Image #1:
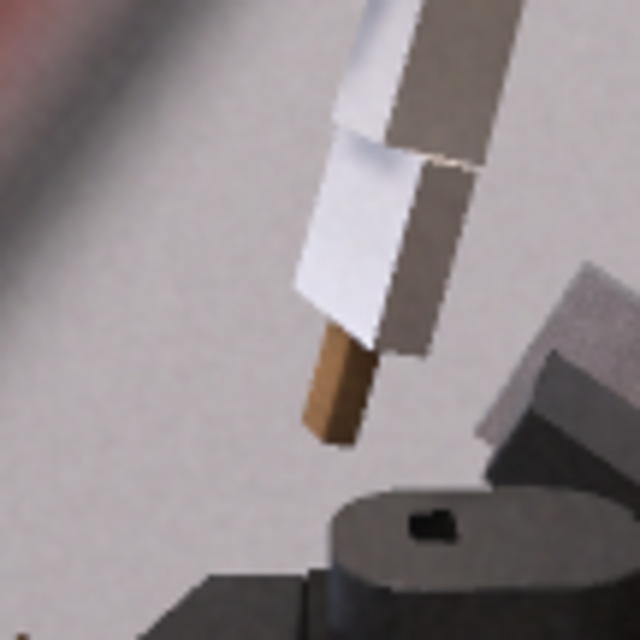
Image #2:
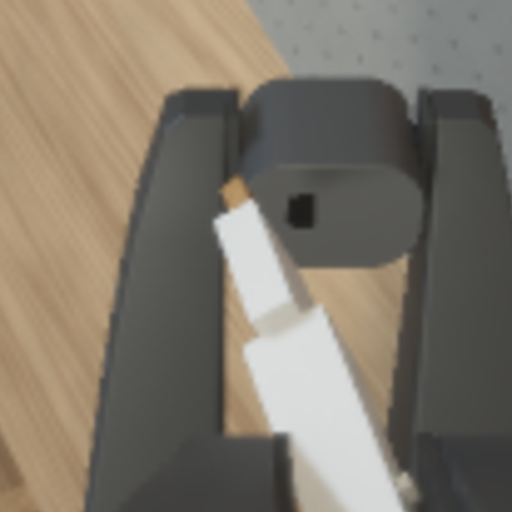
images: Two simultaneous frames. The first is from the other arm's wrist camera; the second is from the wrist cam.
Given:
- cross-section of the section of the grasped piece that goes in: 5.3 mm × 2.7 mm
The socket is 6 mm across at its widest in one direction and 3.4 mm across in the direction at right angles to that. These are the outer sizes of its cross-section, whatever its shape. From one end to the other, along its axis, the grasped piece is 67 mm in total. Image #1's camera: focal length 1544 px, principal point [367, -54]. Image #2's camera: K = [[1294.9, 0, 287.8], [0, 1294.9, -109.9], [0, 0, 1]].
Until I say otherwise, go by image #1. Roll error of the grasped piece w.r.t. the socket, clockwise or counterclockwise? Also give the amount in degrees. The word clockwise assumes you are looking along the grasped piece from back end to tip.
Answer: Unclear from this view: somewhere between 6.0 degrees clockwise and 30.0 degrees counterclockwise. I'd look again from closer, or from another side.

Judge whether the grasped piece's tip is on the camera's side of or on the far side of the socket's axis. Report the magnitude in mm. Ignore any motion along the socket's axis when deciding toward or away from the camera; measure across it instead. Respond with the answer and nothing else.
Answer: Far side, 7 mm

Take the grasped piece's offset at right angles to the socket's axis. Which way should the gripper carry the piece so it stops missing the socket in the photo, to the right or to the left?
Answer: It should carry it to the right.

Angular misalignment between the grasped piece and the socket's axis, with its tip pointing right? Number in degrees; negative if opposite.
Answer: -15.7

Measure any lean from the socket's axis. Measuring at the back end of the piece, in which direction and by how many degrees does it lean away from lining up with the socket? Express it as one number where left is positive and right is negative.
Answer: -15.7°
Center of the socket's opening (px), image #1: [432, 526]
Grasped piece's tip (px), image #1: [326, 433]
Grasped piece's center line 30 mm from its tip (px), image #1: [432, 47]
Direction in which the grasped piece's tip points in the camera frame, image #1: [-0.27, 0.96, -0.01]
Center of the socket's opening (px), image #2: [301, 211]
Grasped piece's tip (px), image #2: [238, 194]
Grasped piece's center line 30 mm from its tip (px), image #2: [321, 411]
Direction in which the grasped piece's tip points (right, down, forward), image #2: [-0.29, -0.49, 0.82]
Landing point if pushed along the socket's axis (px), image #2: [238, 167]
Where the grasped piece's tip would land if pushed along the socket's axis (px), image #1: [326, 491]

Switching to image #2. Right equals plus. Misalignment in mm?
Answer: -7 mm

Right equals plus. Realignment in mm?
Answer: 7 mm
